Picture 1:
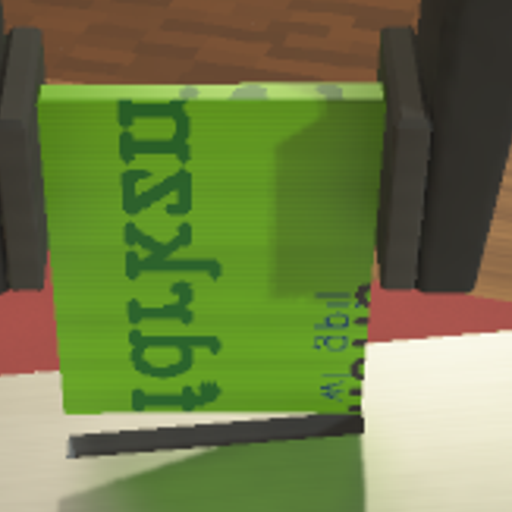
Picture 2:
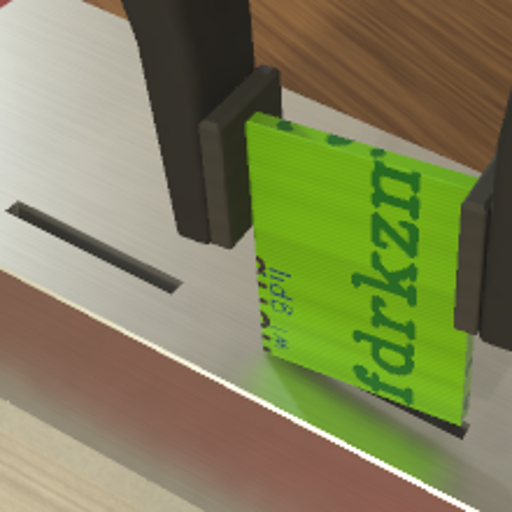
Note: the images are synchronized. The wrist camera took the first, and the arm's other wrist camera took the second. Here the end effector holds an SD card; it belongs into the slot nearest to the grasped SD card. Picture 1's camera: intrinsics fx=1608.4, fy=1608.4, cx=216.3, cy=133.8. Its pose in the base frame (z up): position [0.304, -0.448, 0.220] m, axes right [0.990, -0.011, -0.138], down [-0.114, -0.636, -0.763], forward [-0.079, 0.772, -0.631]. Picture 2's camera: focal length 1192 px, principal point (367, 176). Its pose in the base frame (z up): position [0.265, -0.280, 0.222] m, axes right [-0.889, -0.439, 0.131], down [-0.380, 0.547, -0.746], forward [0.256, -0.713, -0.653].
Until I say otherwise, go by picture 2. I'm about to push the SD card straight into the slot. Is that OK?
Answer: No. Tilt the SD card's top 8° right, pivoting on its lower end. Move the SD card 1 mm right and 1 mm farther from the camera. Then guide it straight in.
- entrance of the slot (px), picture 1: (214, 434)
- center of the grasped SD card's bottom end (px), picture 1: (212, 405)
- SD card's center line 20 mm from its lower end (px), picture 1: (211, 221)
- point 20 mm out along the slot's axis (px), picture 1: (176, 259)
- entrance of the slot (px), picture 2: (368, 383)
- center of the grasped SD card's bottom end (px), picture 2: (363, 382)
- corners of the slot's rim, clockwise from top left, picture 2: (279, 329), (471, 424), (462, 440), (268, 343)
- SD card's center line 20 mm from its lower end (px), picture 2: (362, 245)
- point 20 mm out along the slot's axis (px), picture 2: (394, 257)
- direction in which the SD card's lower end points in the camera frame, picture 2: [0.00, 0.78, 0.62]
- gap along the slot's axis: 2 mm
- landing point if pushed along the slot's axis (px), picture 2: (360, 392)
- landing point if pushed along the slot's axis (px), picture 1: (215, 419)
